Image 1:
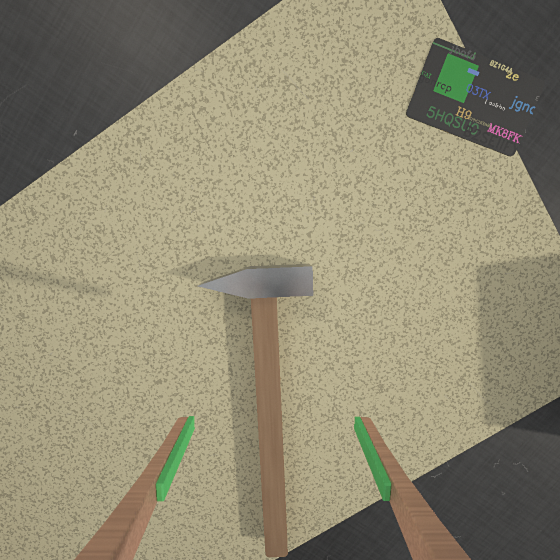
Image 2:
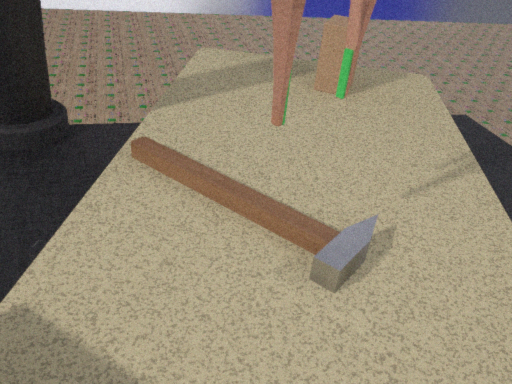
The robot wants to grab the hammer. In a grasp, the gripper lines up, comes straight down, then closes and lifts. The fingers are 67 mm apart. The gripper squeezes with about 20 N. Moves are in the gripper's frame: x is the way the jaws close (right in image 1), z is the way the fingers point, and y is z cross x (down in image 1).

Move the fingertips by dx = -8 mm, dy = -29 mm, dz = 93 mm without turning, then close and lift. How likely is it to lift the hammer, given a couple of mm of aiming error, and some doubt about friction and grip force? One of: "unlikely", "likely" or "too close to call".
too close to call

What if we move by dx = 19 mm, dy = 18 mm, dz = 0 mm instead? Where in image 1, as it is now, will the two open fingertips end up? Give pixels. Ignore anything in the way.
(239, 461) and (394, 461)

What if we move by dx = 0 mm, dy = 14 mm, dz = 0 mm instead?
(195, 451) and (352, 451)

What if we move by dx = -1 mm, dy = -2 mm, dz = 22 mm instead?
(205, 390) and (341, 391)

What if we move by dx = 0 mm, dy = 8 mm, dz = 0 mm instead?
(195, 438) and (353, 439)

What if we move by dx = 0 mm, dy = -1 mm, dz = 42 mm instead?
(215, 372) and (334, 373)

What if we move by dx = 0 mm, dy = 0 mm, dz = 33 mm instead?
(212, 382) and (337, 383)

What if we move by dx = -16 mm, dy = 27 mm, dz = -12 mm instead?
(146, 505) and (317, 505)

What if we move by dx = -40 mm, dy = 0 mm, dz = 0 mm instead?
(98, 422) and (259, 422)
